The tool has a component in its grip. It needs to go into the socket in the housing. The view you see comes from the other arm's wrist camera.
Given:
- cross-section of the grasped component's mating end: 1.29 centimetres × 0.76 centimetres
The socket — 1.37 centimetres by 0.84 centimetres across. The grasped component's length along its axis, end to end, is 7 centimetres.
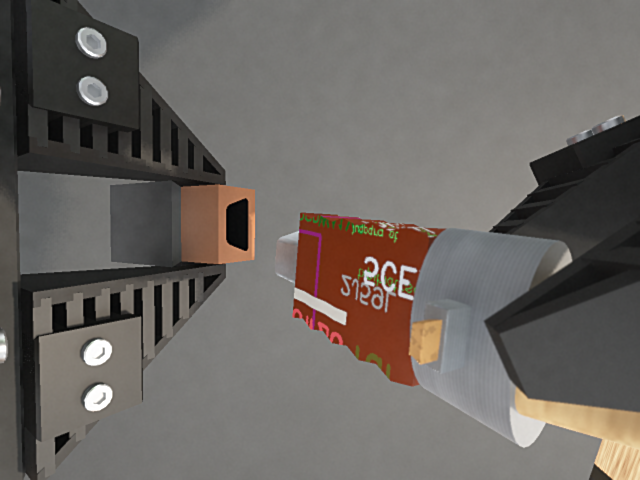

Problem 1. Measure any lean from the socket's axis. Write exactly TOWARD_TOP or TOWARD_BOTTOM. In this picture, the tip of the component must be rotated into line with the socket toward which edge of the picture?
TOWARD_BOTTOM

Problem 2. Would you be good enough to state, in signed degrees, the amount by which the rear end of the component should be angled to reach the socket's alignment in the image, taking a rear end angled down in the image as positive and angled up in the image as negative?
-7°

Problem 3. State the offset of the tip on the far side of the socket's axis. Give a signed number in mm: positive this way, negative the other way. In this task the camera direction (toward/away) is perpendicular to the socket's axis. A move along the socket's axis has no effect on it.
+3

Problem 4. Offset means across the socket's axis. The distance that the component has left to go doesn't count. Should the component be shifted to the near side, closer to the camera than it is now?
Yes

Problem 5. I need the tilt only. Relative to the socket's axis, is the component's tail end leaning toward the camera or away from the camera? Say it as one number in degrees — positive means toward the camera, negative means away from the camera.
+28

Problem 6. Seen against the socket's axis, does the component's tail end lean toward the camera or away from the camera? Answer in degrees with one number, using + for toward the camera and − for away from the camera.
+28
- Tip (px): (289, 255)
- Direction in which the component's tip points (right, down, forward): [-0.54, -0.13, 0.83]
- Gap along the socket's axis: 14 mm
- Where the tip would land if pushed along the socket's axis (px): (244, 253)
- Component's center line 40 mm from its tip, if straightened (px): (469, 266)
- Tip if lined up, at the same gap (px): (283, 225)
